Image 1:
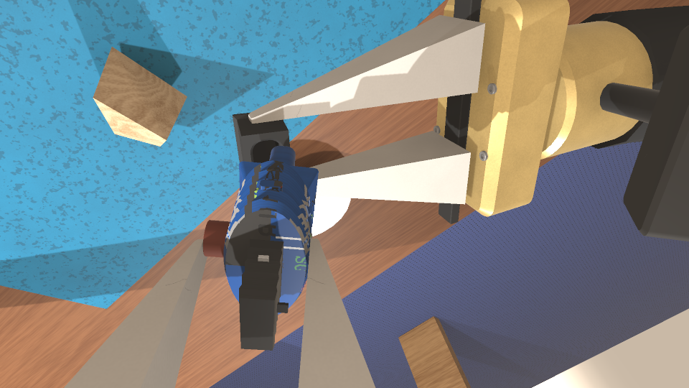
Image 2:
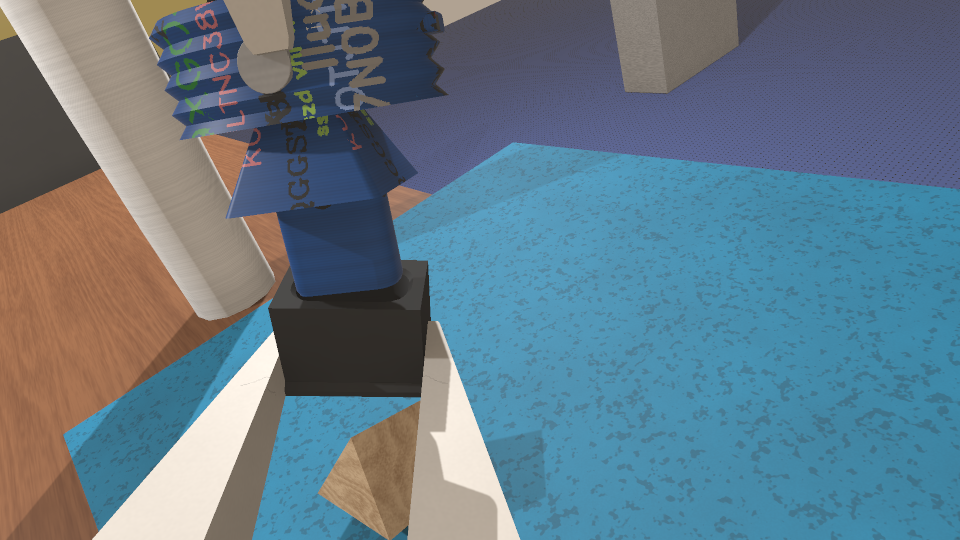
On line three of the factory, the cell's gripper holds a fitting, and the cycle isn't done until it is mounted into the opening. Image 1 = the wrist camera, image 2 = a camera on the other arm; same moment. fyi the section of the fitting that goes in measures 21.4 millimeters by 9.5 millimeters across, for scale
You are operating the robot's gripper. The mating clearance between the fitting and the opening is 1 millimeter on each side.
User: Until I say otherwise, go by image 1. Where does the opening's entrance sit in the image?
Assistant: (269, 168)
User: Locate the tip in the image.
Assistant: (282, 167)
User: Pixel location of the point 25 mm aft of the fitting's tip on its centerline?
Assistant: (276, 208)
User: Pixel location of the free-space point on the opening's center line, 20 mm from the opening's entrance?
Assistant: (277, 190)
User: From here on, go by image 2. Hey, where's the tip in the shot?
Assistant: (351, 285)
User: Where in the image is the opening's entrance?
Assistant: (352, 282)
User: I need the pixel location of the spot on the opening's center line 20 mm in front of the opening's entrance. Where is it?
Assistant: (341, 197)
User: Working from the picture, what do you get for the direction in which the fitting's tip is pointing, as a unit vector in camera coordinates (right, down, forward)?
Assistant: [0.16, 0.95, 0.28]
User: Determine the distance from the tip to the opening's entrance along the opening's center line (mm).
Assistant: 2.9
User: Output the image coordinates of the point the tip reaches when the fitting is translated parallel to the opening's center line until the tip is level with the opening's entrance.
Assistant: (352, 297)
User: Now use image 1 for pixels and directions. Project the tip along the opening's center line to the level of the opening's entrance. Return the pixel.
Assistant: (281, 164)
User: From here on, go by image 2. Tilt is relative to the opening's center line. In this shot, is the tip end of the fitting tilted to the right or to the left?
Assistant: It's tilted to the right.
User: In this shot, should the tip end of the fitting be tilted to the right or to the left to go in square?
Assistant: It should be tilted to the left.
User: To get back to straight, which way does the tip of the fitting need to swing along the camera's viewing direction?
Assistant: Away from the camera
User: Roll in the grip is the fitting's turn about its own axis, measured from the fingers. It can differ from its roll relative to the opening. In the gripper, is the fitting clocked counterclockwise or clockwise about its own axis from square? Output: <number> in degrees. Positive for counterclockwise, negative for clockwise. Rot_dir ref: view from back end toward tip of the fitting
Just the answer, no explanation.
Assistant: -7
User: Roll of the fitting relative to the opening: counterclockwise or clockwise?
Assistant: clockwise
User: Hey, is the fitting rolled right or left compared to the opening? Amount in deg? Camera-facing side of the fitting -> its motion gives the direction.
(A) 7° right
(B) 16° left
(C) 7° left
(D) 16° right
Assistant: C
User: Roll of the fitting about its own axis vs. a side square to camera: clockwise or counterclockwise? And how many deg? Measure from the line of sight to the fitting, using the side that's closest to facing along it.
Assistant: 24° clockwise
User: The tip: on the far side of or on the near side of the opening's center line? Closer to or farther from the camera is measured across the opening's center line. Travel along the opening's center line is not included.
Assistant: near side
